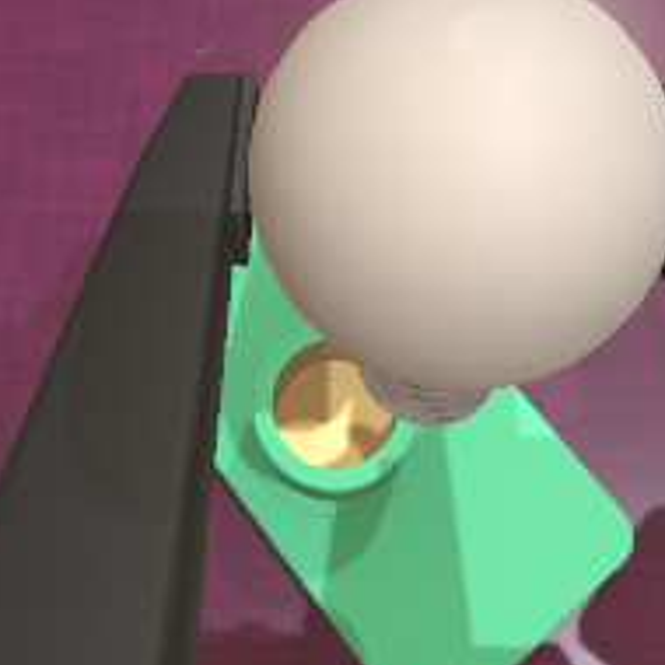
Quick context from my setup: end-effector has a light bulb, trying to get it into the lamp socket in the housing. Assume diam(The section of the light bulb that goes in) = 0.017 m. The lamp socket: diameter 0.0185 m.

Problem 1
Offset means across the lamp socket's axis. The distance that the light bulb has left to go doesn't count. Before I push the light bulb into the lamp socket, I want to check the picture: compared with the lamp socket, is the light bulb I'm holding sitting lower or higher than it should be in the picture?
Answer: lower

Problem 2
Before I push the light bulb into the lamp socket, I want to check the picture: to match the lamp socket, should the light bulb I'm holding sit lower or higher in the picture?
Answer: higher

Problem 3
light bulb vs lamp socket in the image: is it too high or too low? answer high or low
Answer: low

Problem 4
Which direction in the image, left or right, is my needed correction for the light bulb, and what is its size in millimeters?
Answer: Left, 10.3 mm

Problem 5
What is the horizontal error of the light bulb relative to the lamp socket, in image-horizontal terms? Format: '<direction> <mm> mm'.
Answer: right 10.3 mm

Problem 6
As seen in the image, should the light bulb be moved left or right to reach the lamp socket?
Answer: Left

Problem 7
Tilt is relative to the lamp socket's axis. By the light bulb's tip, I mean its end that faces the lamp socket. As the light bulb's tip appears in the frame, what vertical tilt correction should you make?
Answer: Tip tilted up
